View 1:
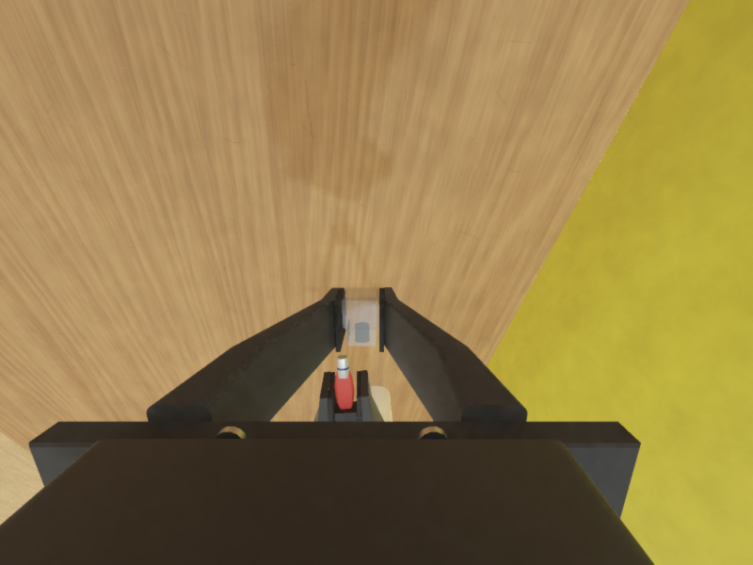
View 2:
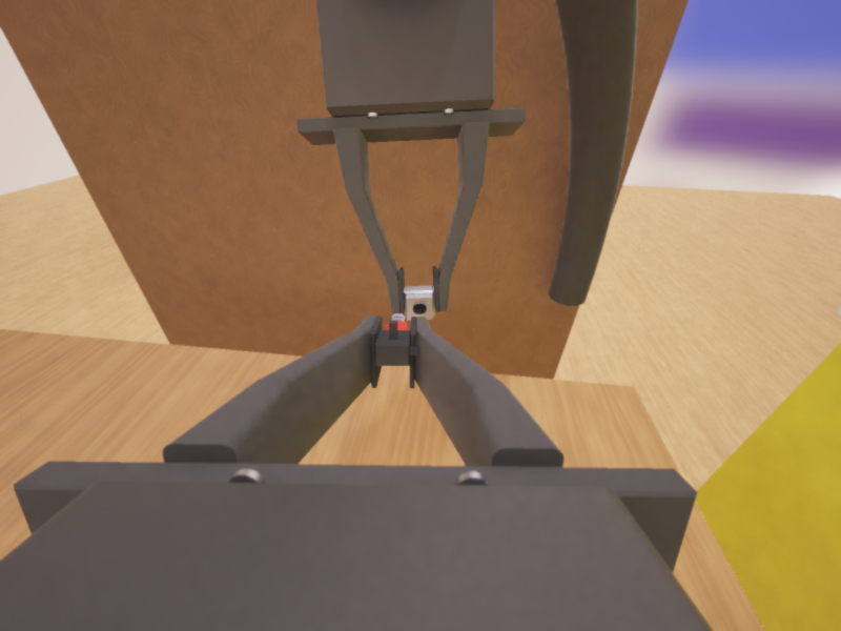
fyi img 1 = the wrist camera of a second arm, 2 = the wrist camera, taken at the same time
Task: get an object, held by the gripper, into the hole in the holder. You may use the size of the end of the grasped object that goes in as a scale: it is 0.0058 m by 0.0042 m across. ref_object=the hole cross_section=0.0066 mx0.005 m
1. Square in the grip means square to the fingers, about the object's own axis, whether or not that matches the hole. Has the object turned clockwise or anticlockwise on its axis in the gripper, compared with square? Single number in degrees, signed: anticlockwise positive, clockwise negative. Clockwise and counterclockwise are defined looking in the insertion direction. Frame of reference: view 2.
0.0
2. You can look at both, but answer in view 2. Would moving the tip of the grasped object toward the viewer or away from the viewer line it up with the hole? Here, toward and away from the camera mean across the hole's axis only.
Toward
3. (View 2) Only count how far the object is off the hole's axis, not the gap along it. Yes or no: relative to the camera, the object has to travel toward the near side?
Yes
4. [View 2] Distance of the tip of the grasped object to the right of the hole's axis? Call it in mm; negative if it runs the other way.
-10
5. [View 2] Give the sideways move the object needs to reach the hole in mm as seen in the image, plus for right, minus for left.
+10 mm
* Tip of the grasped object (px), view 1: [342, 356]
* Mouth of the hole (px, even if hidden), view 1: [362, 339]
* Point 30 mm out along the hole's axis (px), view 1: [363, 392]
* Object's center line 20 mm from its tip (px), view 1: [344, 390]
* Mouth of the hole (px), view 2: [419, 309]
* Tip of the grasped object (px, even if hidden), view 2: [398, 317]
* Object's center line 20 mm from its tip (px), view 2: [396, 331]
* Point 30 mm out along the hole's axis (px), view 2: [420, 328]
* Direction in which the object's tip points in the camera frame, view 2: [-0.02, -0.28, 0.96]
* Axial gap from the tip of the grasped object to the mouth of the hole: 10 mm
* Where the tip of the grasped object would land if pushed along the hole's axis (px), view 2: [399, 311]
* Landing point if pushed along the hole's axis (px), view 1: [341, 338]
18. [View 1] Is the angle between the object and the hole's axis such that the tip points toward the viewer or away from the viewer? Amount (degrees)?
Away, 0.1 deg
